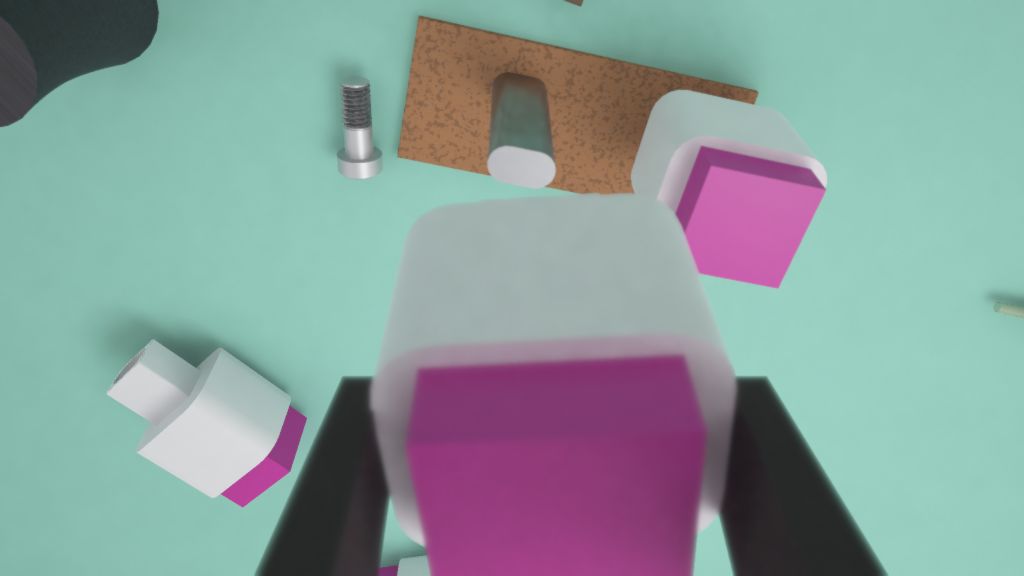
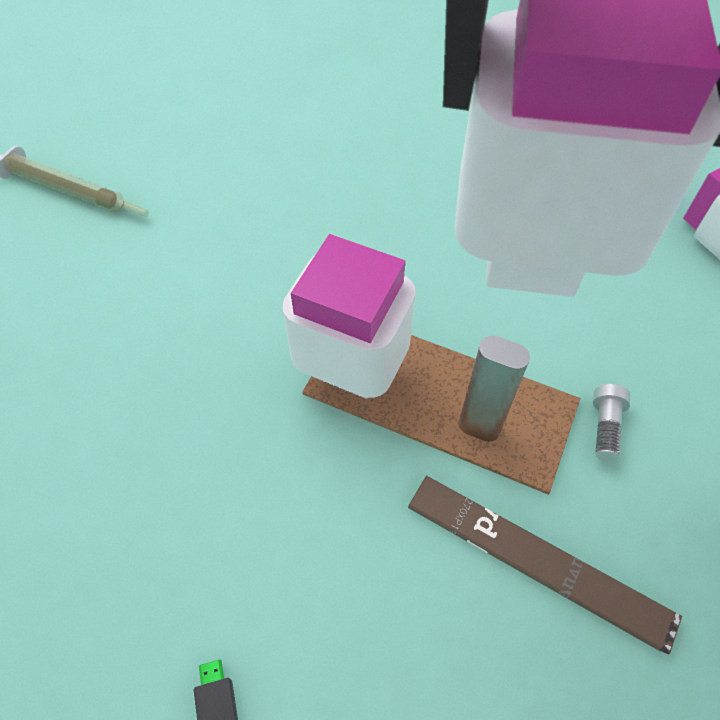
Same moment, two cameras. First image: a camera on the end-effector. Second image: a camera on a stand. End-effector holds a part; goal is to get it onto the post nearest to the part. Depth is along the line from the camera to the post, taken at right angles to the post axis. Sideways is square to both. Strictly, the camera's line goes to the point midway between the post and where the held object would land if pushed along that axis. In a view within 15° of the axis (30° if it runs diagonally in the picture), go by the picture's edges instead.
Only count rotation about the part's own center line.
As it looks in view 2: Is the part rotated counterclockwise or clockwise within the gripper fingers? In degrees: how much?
counterclockwise, 4°

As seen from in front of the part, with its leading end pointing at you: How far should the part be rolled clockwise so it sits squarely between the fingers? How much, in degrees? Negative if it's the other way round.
-4

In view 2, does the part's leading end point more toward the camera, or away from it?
away

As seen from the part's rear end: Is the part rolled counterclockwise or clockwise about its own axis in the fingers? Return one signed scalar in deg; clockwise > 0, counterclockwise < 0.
-4

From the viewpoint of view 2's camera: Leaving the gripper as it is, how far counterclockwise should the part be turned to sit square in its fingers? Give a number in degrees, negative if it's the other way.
-4
